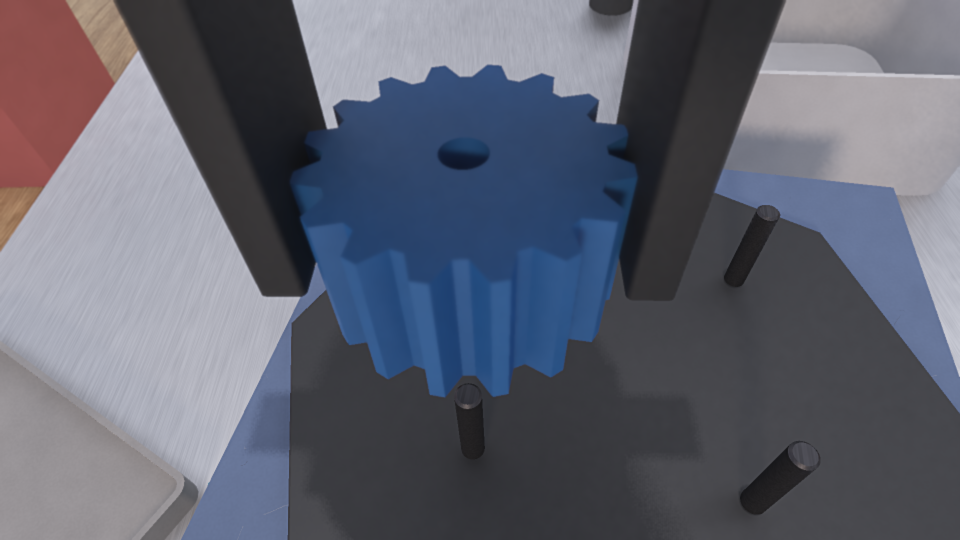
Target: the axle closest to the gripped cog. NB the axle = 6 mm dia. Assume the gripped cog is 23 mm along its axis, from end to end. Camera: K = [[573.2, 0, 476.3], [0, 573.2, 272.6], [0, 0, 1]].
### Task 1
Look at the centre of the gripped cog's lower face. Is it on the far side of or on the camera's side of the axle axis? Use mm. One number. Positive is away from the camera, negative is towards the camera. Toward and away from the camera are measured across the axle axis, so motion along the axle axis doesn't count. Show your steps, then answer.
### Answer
Lower end at (470, 275), axle at (467, 394)
Gap along the axis ≈ 44.3 mm
Pushed straight on, it lands at (479, 404)
Its miss has a component of 11.3 px towards the camera
Scale that way ≈ 4.3 px/mm
Offset = 11.3 / 4.3 = 2.6 mm
Final answer: -2.6
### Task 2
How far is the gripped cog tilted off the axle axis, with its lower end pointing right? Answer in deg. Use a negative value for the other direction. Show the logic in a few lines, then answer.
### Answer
Lower end at (470, 275)
20 mm back along its center line: (464, 171)
If it were straight, that would be at (464, 175)
The difference has a component of 0.7 px right
At about 8.0 px/mm, that's 0.7 / 8.0 = 0.1 mm
Its tail end leans asin(0.1 / 20) = 0° that way
Final answer: 0
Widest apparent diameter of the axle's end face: 22 px
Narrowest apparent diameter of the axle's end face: 20 px
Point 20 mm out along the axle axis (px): (463, 345)
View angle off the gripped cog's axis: 41°
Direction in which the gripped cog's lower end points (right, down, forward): [0.03, 0.65, 0.76]
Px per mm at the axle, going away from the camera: 4.2
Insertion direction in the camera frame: [0.03, 0.62, 0.78]
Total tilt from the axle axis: 2°
